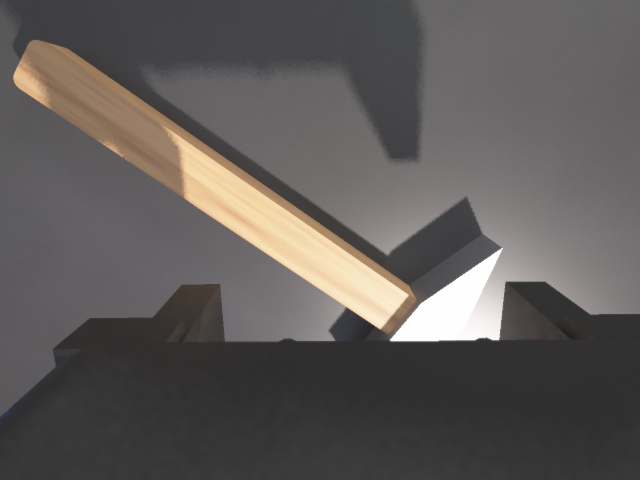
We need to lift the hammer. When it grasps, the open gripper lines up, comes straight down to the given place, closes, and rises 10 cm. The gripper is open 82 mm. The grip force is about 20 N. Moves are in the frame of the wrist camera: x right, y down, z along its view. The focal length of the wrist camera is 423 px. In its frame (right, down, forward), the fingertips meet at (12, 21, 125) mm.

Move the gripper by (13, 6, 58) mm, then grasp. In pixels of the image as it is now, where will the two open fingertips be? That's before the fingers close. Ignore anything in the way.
(283, 304) and (473, 302)

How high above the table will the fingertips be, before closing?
5 mm

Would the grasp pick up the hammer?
Yes
